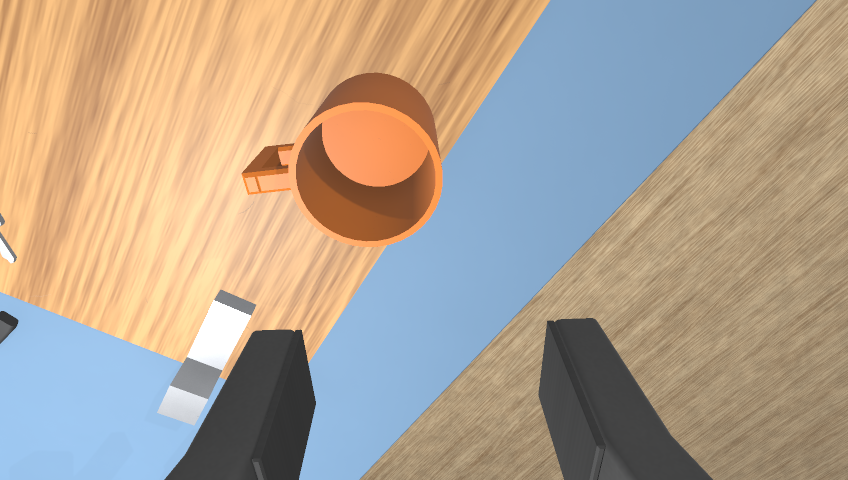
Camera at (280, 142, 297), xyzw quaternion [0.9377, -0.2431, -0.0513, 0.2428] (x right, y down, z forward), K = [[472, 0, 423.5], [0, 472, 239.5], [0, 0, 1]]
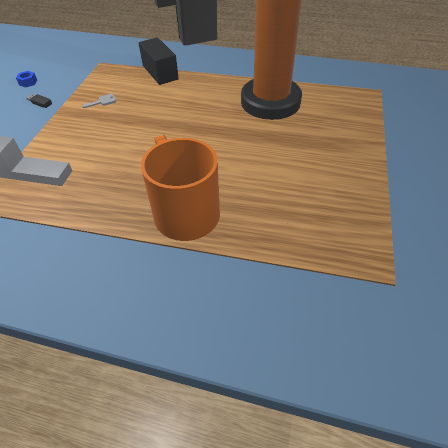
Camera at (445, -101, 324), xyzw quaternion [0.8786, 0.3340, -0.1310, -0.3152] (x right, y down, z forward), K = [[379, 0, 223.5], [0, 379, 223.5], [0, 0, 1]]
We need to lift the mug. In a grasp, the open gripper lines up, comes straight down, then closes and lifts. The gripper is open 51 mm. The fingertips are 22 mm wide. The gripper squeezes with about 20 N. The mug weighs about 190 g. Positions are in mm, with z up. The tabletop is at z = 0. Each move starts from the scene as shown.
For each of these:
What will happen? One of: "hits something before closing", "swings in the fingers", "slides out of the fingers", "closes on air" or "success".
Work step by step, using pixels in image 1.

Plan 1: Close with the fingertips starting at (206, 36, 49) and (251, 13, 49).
Open fingertips: (391, 229) and (477, 226)
Their height above the table: 49 mm
Way in: a finger hits the mug at (388, 244).
Answer: hits something before closing

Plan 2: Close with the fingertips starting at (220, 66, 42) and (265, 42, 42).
Open fingertips: (386, 173) and (475, 170)
Their height above the table: 42 mm
Way in: clear.
The fingers overlap it by 37 mm from their tips.
Width at the pads: 10 mm
Once gripped, the pads press on it about 5° from head-on.
Weight: about 190 g
Center of mass: (362, 152), 41 mm horizontally from the middle of where it's gripped
The pads can hold that.
Answer: success

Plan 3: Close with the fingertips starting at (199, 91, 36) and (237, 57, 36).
Open fingertips: (332, 149) and (420, 167)
Their height above the table: 36 mm
Way in: a finger hits the mug at (421, 217).
Answer: hits something before closing

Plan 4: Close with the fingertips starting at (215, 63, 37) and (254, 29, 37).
Open fingertips: (382, 177) and (467, 194)
Their height above the table: 37 mm
Way in: clear.
The fingers overlap it by 42 mm from their tips.
Width at the pads: 11 mm
Once gripped, the pads press on it about 5° from head-on.
Weight: about 190 g
Center of mass: (362, 152), 40 mm horizontally from the middle of where it's gripped
The pads can hold that.
Answer: success

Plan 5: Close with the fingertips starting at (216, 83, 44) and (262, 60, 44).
Open fingertips: (363, 151) and (456, 147)
Their height above the table: 44 mm
Way in: clear.
The fingers overlap it by 35 mm from their tips.
Width at the pads: 6 mm
Once gripped, the pads press on it about 5° from head-on.
Weight: about 190 g
Center of mass: (362, 152), 41 mm horizontally from the middle of where it's gripped
The pads can hold that.
Answer: success
